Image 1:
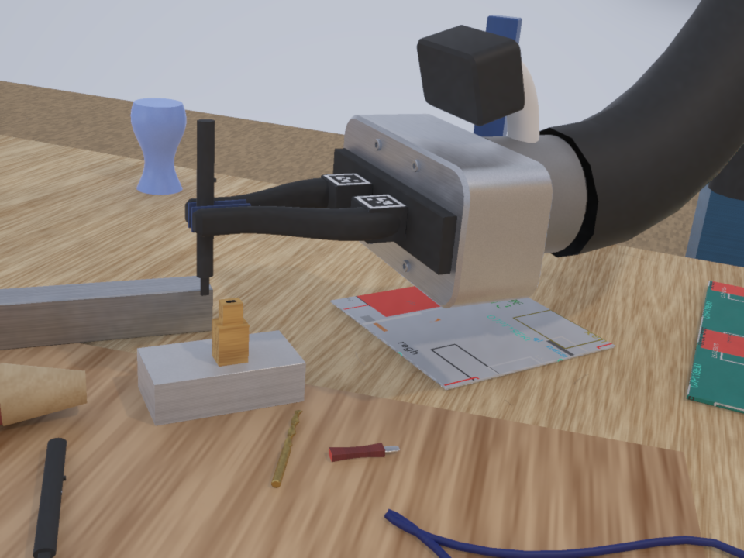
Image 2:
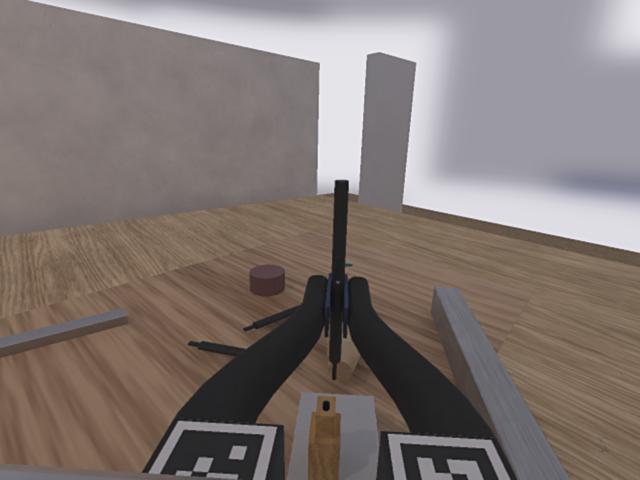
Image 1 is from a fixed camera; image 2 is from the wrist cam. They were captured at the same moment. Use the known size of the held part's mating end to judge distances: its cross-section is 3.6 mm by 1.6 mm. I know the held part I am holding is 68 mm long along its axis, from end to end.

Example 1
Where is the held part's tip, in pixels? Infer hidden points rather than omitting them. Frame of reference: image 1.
[204, 294]
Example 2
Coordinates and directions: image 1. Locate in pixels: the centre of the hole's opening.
[231, 301]
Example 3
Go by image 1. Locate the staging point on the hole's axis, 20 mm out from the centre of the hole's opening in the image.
[231, 253]
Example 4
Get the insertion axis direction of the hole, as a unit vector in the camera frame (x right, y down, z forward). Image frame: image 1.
[-0.08, 0.93, 0.37]
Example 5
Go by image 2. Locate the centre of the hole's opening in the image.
[326, 405]
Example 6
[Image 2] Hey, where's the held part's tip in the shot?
[334, 376]
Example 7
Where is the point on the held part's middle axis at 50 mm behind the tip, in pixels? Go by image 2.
[339, 241]
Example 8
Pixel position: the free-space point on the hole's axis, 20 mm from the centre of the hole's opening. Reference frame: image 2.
[327, 353]
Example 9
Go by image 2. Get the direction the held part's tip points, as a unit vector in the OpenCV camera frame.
[-0.03, 0.95, 0.30]
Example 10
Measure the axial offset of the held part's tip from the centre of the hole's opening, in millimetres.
3.0 mm
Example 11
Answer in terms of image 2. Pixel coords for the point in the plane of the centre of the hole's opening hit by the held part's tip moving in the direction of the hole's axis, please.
[333, 384]
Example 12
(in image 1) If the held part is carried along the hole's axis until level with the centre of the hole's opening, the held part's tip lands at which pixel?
[204, 302]
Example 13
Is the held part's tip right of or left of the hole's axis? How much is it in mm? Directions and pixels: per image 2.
Right, 2.3 mm
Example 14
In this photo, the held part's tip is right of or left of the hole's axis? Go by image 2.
Right
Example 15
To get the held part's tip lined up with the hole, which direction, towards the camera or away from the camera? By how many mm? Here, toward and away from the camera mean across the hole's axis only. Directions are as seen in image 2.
Towards, 9.9 mm
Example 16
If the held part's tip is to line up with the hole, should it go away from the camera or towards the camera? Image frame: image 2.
Towards
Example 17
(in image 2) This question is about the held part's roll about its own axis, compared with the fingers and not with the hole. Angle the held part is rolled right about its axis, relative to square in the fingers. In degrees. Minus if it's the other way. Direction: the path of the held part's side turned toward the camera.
0
